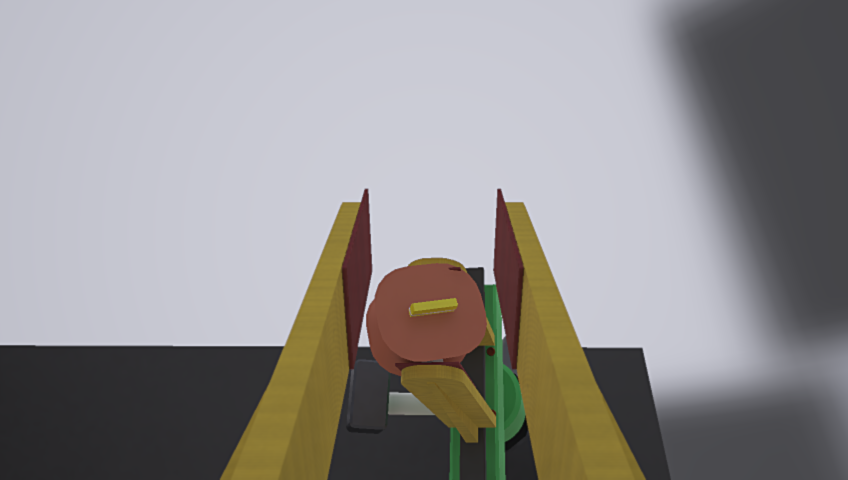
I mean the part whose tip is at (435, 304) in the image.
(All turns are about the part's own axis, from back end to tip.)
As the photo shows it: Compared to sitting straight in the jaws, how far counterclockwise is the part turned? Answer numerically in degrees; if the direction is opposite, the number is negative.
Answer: 14
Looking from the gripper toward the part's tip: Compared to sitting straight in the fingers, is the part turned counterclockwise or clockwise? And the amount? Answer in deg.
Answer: Clockwise, 14°
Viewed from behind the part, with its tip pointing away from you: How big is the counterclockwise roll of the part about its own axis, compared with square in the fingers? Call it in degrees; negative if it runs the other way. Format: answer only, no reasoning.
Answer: -14
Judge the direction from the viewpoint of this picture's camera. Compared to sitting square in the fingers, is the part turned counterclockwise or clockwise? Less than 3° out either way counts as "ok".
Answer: Counterclockwise
